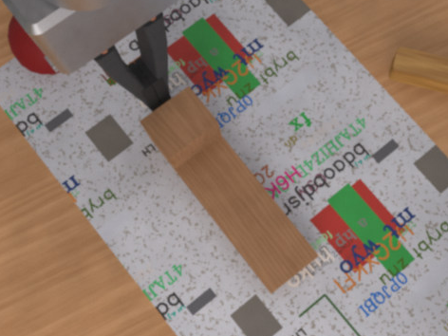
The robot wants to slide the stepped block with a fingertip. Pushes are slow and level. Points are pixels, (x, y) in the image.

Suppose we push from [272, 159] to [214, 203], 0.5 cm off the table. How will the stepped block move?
It slides, and turns clockwise by about 30° (seen from above).
